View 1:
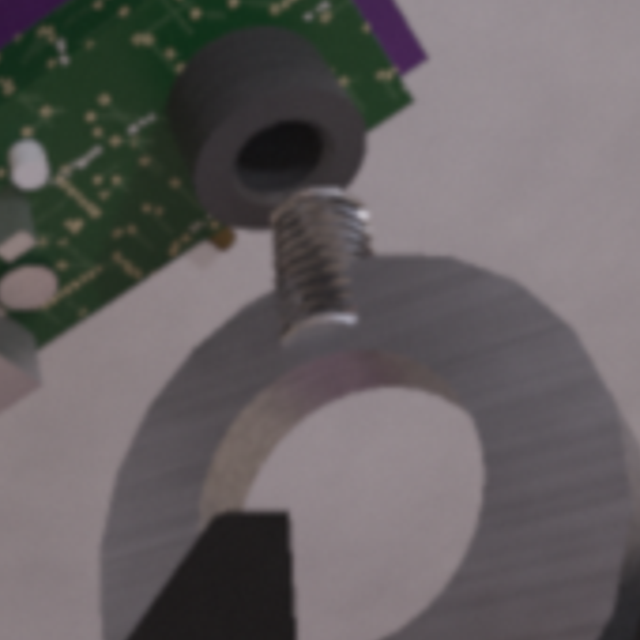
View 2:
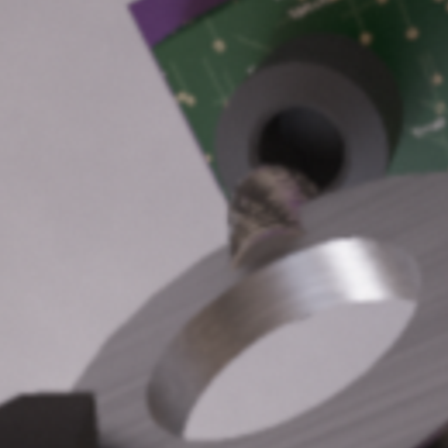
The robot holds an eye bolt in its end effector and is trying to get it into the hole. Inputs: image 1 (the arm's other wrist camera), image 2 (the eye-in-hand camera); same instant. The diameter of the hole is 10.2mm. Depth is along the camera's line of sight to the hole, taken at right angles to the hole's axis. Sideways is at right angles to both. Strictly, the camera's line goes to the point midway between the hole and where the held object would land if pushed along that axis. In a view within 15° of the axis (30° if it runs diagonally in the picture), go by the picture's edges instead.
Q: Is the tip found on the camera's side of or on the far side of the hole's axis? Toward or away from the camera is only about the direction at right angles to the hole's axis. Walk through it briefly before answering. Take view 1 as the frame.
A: View 1: tip at [320, 220], hole at [282, 163]
View 2: tip at [273, 209], hole at [298, 155]
Let g be the gap along the axis, d the offset away from view 1's camera, and s the offset to the right in view 1
s ≈ 0.6 mm
In view 1 it looks 6.7 mm out along the axis: 0.71 g + 0.71 d = 6.7
In view 2 it looks 5.9 mm out along the axis: 0.41 g - 0.6 d + 0.69 s = 5.9
Solving: g = 11.0 mm, d = -1.6 mm
Answer: camera's side

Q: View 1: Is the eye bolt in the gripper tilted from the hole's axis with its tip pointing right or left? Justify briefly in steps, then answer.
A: Tip at [320, 220]
30 mm back along its center line: [349, 505]
If it were straight, that would be at [464, 483]
The difference has a component of 111.3 px left
At about 13.13 px/mm, that's 111.3 / 13.13 = 8.5 mm
Its tail end leans asin(8.5 / 30) = 16° that way, so its tip points right
Answer: right
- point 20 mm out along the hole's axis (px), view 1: [354, 297]
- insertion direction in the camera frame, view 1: [-0.26, -0.59, 0.77]
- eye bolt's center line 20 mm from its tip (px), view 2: [284, 301]
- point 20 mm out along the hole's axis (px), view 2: [251, 229]
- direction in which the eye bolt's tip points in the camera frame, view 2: [0.01, -0.61, 0.79]
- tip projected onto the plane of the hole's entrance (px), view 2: [297, 170]
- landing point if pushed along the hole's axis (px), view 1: [282, 151]
